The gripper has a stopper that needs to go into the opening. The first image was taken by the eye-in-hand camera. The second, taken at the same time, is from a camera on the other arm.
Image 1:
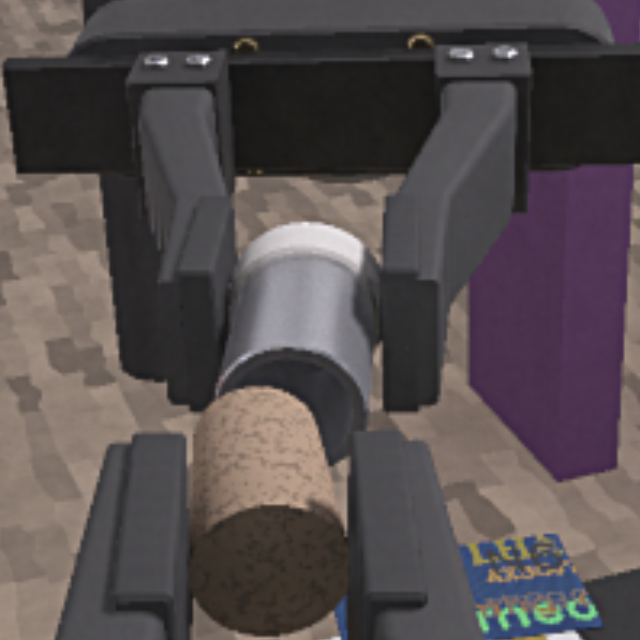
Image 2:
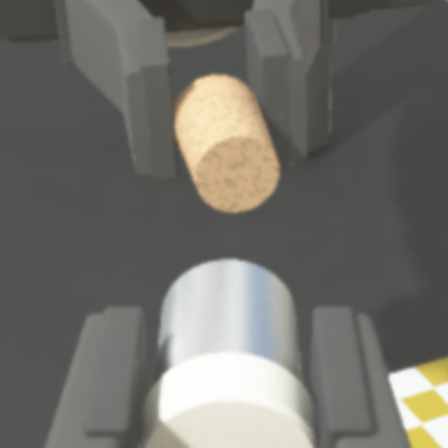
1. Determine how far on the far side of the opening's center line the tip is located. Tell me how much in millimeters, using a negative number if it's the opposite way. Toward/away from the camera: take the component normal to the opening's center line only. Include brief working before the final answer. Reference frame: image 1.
Image 1: tip at (255, 441), opening at (290, 413)
Image 2: tip at (237, 174), opening at (228, 316)
Let g be the gap along the axis, d the offset away from image 1's camera, and s the offset to the right in image 1
s ≈ -3.8 mm
In image 1 it looks 3.8 mm out along the axis: 0.54 g + 0.84 d + 0.01 s = 3.8
In image 2 it looks 24.3 mm out along the axis: 0.56 g - 0.82 d - 0.16 s = 24.3
Solving: g = 25.2 mm, d = -11.7 mm
Answer: -11.7
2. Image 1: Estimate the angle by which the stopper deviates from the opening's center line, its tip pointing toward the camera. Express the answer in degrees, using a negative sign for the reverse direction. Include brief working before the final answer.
If it were straight, the stopper would be seen about 34° from end-on
It's seen about 33° from end-on
Its back end leans 34 - 33 = 1° toward the camera, so its tip points away from the camera
Answer: -1
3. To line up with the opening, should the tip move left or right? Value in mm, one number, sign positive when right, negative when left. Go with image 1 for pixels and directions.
3.8
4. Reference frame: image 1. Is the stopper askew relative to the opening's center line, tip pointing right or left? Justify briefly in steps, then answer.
Tip at (255, 441)
20 mm back along its center line: (267, 543)
If it were straight, that would be at (237, 545)
The difference has a component of 29.6 px right
At about 9.51 px/mm, that's 29.6 / 9.51 = 3.1 mm
Its back end leans asin(3.1 / 20) = 9° that way, so its tip points left
Answer: left
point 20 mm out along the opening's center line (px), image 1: (278, 499)
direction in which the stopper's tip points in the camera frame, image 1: [-0.07, -0.48, 0.87]
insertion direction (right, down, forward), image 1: [0.09, -0.49, 0.87]
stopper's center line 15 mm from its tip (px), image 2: (223, 138)
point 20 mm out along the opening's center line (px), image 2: (228, 251)
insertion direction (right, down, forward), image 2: [0.00, 0.48, -0.88]
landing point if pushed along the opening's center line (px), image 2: (238, 249)
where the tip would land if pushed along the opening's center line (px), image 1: (274, 334)
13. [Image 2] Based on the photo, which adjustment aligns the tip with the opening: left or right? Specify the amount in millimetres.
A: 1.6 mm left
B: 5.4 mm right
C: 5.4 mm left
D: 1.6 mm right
A
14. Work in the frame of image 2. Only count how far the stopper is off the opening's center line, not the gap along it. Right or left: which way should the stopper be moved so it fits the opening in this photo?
left
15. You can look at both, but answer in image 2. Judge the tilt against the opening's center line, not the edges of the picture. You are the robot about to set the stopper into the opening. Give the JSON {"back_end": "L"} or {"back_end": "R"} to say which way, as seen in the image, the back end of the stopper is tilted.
{"back_end": "L"}
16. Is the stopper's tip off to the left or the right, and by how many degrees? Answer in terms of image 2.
The right, 9°
